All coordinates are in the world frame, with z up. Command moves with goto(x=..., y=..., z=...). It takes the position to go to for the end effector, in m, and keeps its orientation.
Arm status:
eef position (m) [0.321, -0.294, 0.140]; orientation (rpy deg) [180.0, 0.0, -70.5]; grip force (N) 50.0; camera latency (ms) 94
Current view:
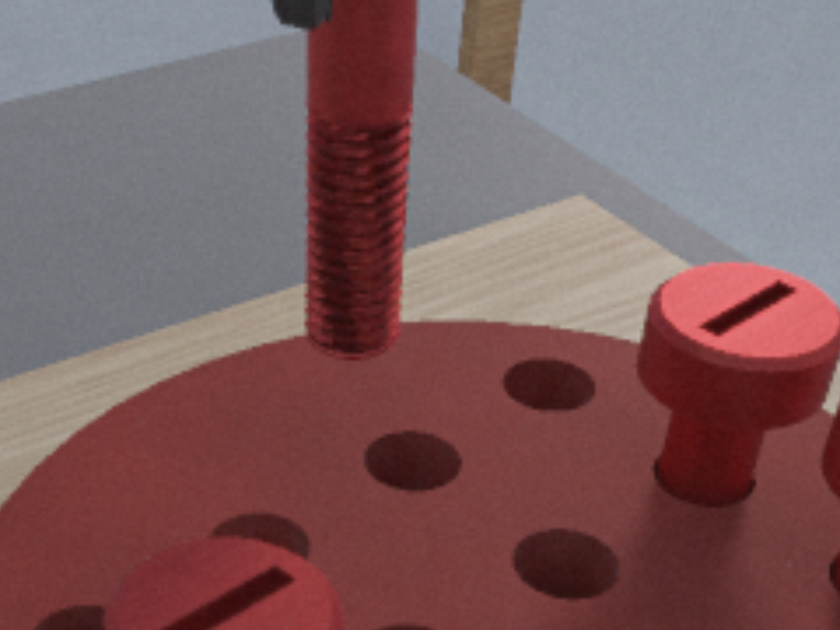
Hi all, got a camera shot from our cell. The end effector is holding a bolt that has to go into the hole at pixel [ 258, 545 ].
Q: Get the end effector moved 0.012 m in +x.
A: goto(x=0.333, y=-0.294, z=0.140)

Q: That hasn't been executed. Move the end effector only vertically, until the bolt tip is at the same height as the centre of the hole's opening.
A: goto(x=0.321, y=-0.294, z=0.116)
